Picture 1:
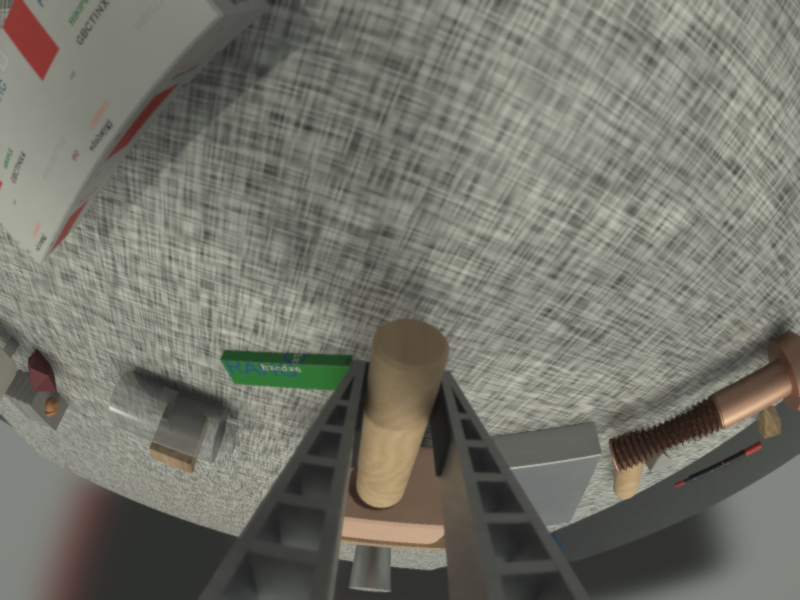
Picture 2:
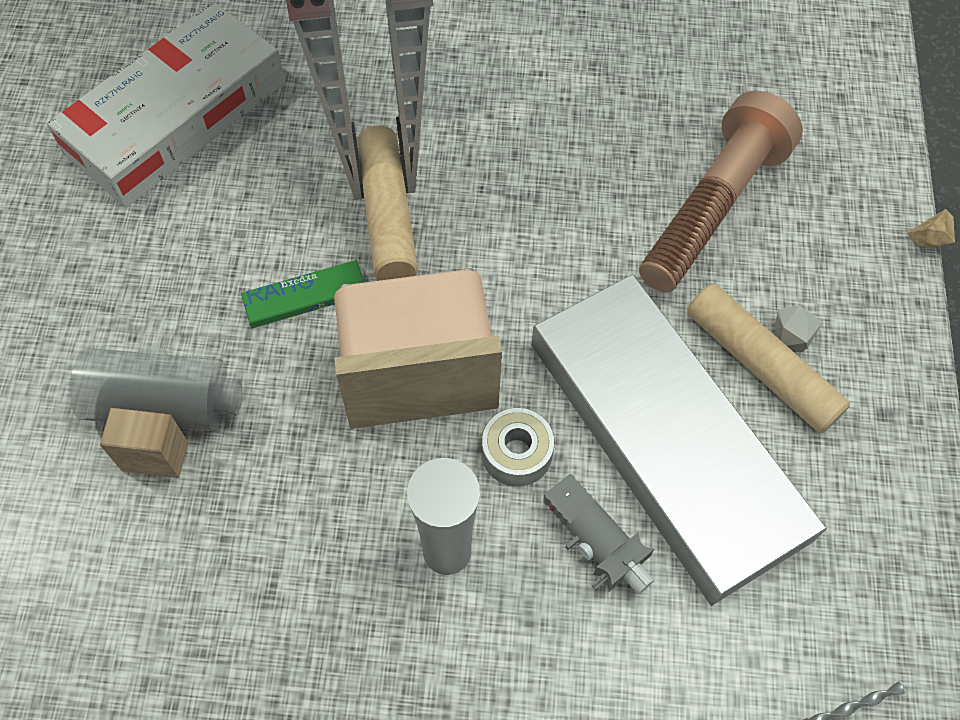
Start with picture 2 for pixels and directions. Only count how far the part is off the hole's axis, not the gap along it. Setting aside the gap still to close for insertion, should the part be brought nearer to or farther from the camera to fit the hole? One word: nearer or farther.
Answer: farther

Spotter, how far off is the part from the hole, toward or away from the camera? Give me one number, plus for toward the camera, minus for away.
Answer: +4.9 mm

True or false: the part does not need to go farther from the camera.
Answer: False

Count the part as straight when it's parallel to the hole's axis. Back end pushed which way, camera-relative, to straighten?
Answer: Toward the camera.

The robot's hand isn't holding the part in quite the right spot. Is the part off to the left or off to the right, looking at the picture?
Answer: It's off to the right.

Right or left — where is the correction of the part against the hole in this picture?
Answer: Left
